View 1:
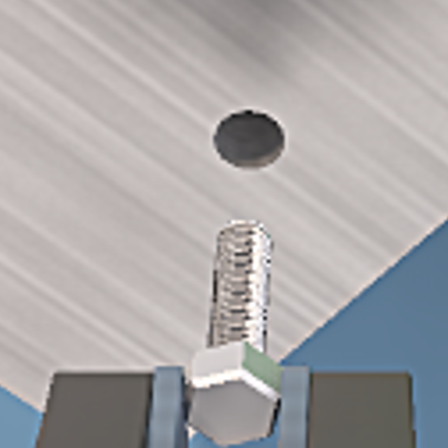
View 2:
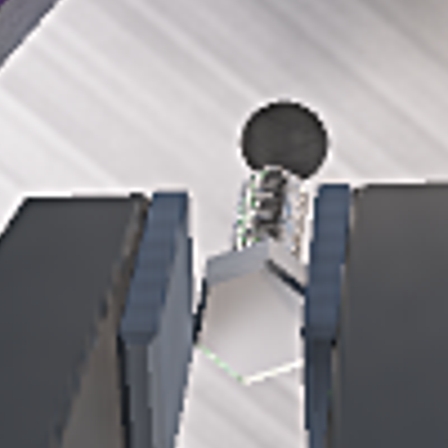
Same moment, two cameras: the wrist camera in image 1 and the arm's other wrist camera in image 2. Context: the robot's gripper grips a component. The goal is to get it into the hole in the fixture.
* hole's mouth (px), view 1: (249, 140)
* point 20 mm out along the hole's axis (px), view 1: (239, 303)
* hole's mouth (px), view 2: (284, 143)
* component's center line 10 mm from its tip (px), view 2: (264, 261)
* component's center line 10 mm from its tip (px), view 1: (237, 327)
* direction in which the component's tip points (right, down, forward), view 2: [-0.04, -0.23, 0.97]
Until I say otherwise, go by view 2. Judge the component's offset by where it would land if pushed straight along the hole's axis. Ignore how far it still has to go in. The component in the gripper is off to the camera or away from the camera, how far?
To the camera, 0.7 mm.
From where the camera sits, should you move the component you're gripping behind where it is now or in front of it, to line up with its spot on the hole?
Behind
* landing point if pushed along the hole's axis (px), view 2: (283, 132)
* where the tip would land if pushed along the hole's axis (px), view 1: (250, 147)
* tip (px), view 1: (244, 239)
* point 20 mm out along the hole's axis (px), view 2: (265, 263)
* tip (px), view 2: (272, 198)
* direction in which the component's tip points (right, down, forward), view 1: [0.00, -0.62, 0.79]
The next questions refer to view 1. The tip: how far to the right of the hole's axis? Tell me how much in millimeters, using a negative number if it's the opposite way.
0.1
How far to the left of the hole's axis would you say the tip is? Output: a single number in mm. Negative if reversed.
-0.1
